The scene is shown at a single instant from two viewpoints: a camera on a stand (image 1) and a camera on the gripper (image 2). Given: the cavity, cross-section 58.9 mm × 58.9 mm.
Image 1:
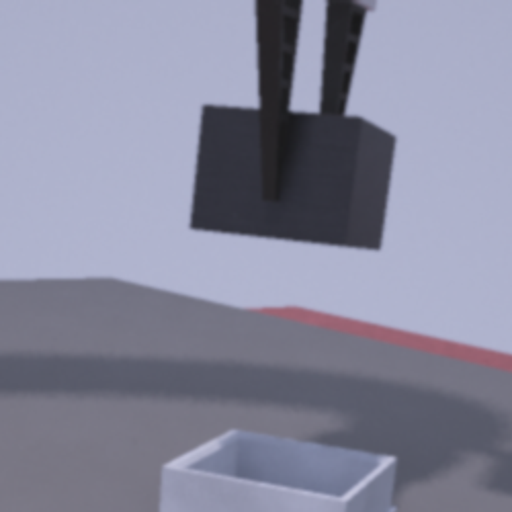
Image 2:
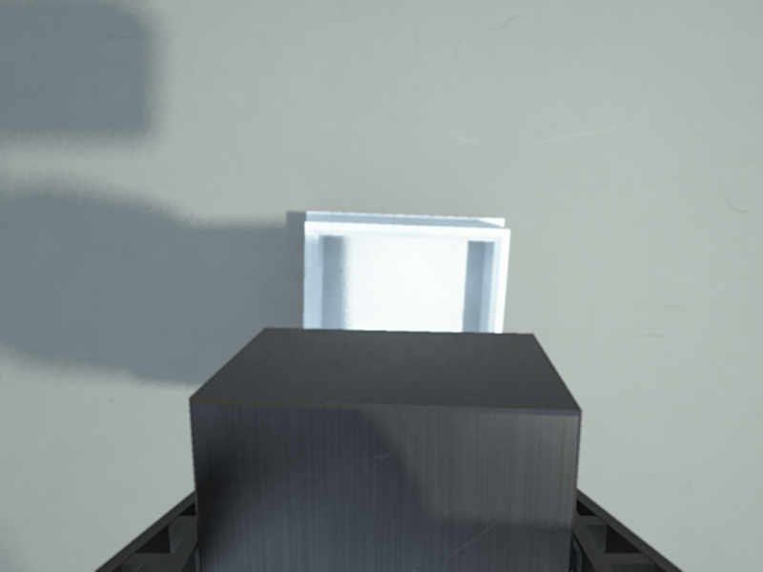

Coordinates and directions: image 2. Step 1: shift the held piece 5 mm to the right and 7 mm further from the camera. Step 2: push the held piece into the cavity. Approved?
Not yet. That move goes the wrong way. Swing the held piece's back end 5 deg to the right, pivoting on its leading end. Twist it 2 deg clockwise, as seen from its back end. Move the held piece 5 mm to the right and 7 mm nearer to the camera. Then push it straight in.

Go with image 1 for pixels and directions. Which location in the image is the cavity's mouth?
(284, 461)

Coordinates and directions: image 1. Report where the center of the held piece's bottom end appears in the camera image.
(288, 240)

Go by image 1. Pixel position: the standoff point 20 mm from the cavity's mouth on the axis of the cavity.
(289, 408)

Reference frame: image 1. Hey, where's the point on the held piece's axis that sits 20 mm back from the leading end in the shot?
(295, 182)

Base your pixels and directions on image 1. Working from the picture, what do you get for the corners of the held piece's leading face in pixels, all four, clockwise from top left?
(191, 229), (241, 235), (378, 250), (343, 246)

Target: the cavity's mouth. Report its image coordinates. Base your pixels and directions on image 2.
(403, 324)

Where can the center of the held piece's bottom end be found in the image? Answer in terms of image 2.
(396, 453)

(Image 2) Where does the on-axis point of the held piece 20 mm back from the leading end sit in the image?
(389, 505)

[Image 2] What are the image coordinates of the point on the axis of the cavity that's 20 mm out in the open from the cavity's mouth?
(405, 341)

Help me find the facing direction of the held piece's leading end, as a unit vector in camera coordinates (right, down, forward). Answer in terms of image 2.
[0.08, -0.18, 0.98]

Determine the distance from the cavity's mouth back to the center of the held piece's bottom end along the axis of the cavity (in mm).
79 mm

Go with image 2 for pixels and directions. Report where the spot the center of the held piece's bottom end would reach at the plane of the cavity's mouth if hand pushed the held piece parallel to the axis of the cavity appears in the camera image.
(390, 346)

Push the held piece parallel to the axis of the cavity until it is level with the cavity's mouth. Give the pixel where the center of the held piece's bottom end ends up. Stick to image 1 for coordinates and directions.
(268, 456)

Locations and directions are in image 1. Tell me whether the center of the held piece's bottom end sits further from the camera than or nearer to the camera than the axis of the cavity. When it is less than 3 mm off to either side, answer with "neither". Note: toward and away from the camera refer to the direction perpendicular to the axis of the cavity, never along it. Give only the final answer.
further

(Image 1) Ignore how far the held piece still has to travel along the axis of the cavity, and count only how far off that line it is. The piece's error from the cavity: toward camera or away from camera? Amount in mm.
Away from camera, 6 mm.
